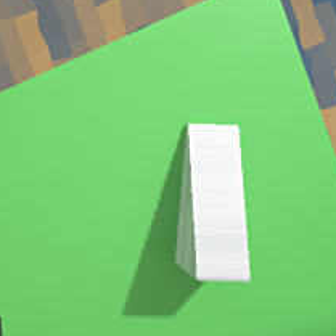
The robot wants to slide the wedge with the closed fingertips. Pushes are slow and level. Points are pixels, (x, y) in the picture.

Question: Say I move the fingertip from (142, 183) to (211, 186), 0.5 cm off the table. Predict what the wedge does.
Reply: It slides, and turns clockwise by about 25° (seen from above).
